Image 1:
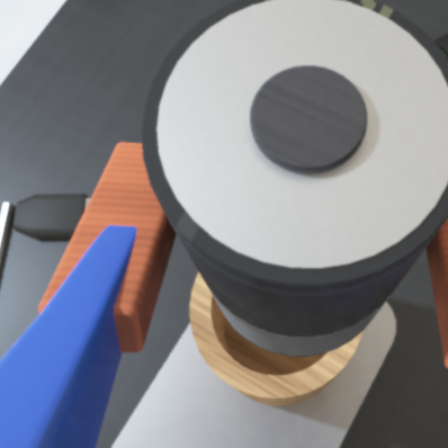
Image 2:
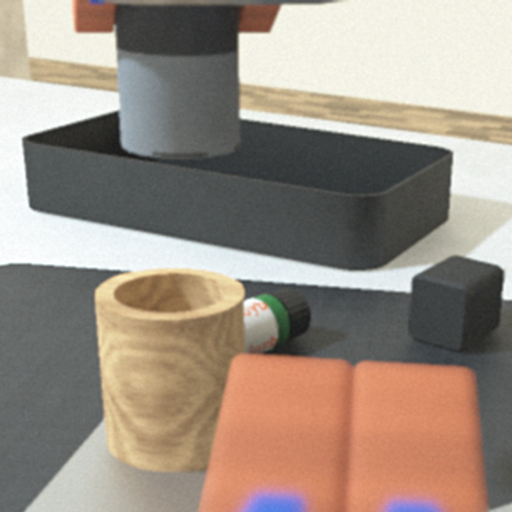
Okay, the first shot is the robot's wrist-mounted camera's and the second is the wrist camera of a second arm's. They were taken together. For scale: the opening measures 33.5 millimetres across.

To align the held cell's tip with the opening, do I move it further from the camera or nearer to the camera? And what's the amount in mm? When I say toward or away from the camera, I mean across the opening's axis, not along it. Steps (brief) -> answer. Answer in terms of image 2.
Lower end at (181, 145), opening at (170, 292)
Gap along the axis ≈ 43.7 mm
Pushed straight in, it lands at (187, 291)
Its miss has a component of 0.6 px further from the camera
Scale that way ≈ 1.18 px/mm
Offset = 0.6 / 1.18 = 0.5 mm
Answer: 0.5 mm nearer
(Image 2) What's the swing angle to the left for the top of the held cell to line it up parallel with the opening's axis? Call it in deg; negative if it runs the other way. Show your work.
Lower end at (181, 145)
30 mm back along its center line: (177, 33)
If it were straight, that would be at (177, 33)
The difference has a component of 0.0 px to the left
At about 3.77 px/mm, that's 0.0 / 3.77 = 0.0 mm
Its top leans asin(0.0 / 30) = 0° that way
Answer: 0
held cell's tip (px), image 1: (300, 266)
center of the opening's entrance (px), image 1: (278, 305)
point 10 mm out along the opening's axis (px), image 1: (277, 298)
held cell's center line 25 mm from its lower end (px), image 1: (302, 227)
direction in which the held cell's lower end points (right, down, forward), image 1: [-0.04, 0.36, 0.93]
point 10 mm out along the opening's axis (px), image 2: (169, 260)
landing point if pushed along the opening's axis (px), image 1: (297, 307)
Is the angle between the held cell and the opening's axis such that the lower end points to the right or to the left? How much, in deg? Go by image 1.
0°
